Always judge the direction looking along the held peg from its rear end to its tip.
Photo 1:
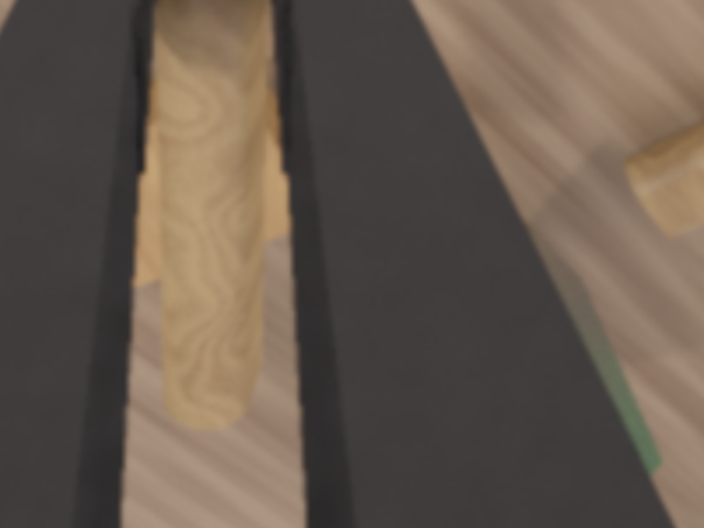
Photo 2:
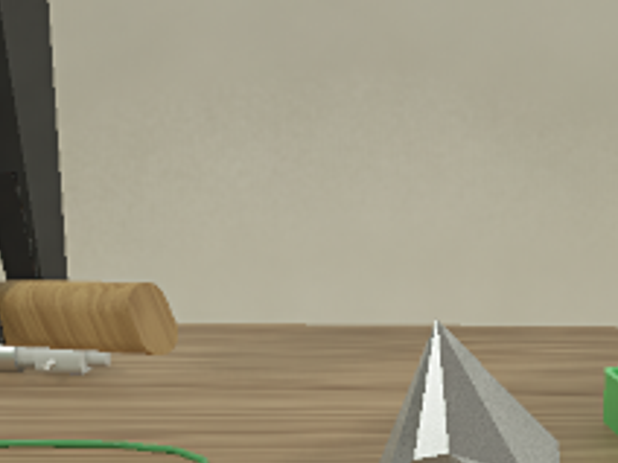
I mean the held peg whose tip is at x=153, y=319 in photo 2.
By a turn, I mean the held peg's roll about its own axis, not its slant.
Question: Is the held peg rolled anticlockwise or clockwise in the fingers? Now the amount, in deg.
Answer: 15° clockwise
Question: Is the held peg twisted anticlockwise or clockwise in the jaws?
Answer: clockwise
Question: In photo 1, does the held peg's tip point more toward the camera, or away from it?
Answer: away
